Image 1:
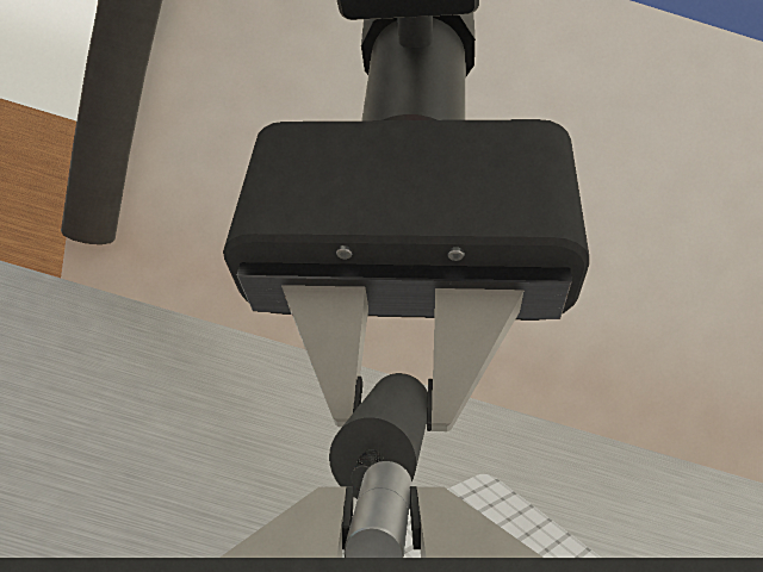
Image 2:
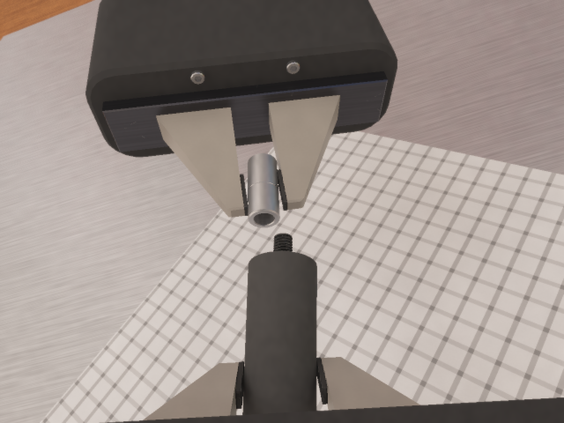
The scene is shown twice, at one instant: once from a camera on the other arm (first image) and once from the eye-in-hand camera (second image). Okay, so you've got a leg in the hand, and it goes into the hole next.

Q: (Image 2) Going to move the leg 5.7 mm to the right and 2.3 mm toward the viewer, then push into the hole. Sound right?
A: No. That move goes the wrong way. Swing the leg's back end 4° to the right and 4° toward the viewer, pivoting on its tip. Shift the leg 5.7 mm to the left and 2.3 mm toward the viewer. Then push it straight in.

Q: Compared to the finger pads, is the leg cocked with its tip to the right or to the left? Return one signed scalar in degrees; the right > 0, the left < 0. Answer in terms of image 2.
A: 4
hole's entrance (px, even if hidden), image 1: (387, 483)
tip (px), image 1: (363, 478)
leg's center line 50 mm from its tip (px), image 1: (397, 407)
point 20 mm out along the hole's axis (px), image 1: (395, 441)
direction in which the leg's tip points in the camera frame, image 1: [-0.17, 0.11, -0.98]
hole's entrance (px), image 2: (264, 219)
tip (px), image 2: (283, 237)
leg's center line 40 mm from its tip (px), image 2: (280, 369)
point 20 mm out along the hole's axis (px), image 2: (265, 276)
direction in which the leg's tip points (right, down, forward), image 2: [0.02, -0.85, 0.53]
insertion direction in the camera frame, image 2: [-0.05, -0.81, 0.59]
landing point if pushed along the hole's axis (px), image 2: (282, 222)
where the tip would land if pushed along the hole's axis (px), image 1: (359, 491)
